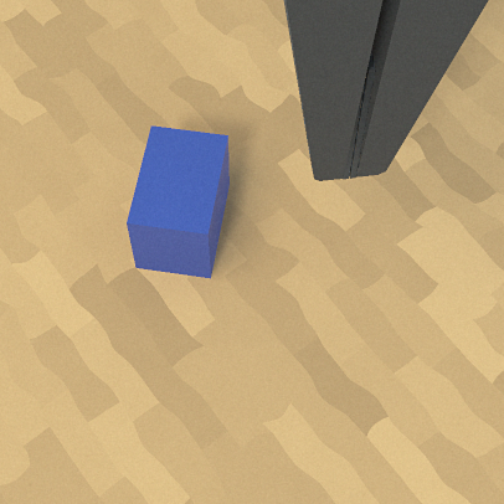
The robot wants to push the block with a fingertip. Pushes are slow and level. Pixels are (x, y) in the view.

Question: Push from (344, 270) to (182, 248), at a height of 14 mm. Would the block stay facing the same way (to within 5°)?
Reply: No
